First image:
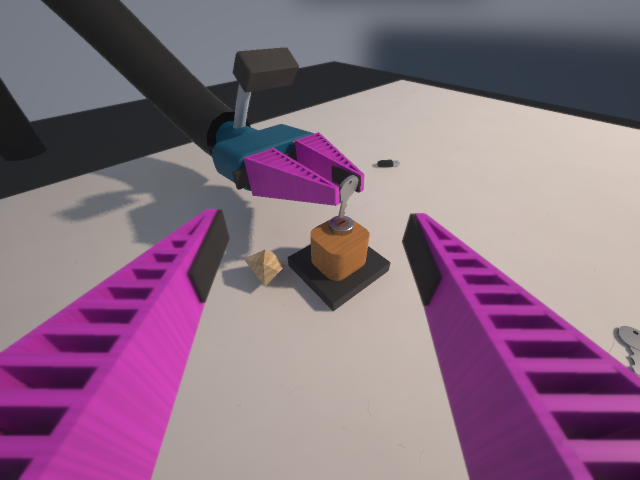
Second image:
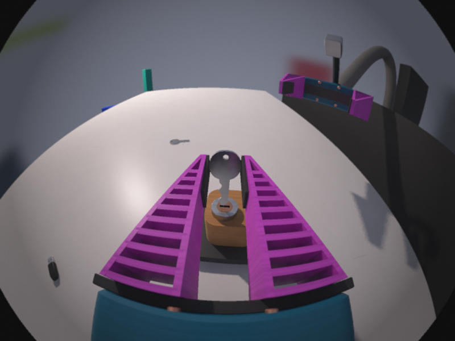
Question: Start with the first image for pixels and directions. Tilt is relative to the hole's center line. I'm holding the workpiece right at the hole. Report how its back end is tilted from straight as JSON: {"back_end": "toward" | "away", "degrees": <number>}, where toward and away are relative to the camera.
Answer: {"back_end": "toward", "degrees": 8}
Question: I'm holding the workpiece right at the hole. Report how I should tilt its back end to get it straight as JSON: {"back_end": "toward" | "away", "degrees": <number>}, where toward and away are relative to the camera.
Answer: {"back_end": "away", "degrees": 8}
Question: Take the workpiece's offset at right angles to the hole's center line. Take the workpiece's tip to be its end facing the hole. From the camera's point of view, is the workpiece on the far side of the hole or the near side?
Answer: The far side
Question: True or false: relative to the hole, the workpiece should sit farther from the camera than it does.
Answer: False
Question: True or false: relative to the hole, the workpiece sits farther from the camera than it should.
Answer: True
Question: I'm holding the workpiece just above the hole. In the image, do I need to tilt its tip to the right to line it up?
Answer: Yes
